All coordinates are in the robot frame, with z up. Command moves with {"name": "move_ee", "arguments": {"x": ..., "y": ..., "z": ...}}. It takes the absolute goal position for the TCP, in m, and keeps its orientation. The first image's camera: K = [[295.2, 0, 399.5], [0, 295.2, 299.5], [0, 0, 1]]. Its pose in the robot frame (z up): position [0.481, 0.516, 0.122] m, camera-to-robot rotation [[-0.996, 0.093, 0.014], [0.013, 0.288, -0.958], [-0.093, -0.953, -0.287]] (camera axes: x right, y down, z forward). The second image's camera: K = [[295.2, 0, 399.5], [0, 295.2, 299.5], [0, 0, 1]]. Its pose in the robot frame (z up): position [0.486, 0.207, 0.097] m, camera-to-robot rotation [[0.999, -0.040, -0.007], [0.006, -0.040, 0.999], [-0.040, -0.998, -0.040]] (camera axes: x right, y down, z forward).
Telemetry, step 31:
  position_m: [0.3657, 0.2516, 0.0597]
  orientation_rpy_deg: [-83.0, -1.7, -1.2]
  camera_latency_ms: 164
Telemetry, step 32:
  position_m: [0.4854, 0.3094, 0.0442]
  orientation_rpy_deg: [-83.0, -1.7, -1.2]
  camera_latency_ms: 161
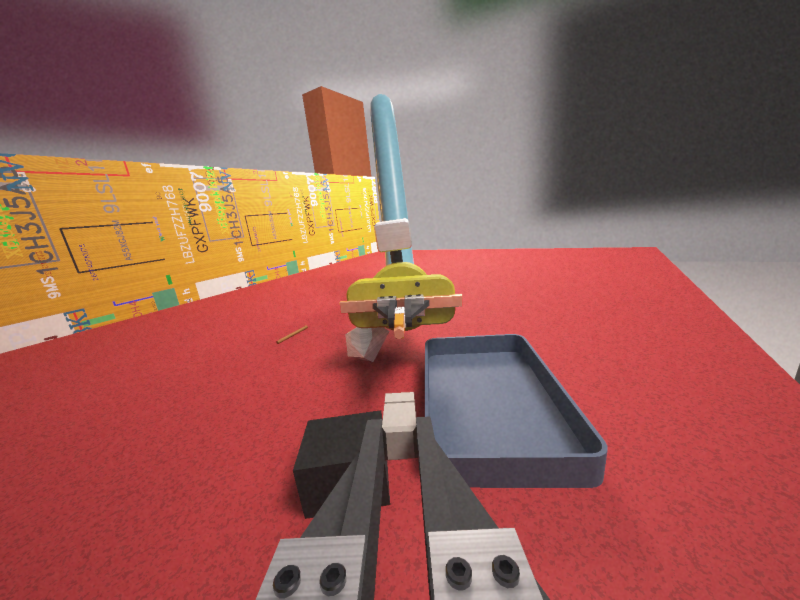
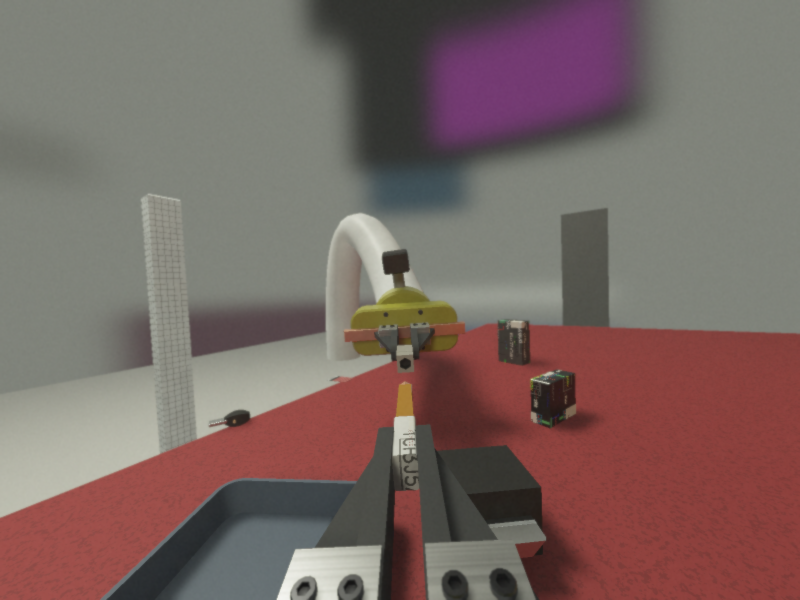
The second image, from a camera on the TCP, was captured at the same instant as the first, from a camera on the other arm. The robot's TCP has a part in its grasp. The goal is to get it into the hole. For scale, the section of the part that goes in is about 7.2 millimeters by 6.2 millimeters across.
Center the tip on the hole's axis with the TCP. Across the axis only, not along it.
{"name": "move_ee", "arguments": {"x": 0.4854, "y": 0.3107, "z": 0.0324}}
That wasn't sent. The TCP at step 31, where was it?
[0.3657, 0.2516, 0.0597]
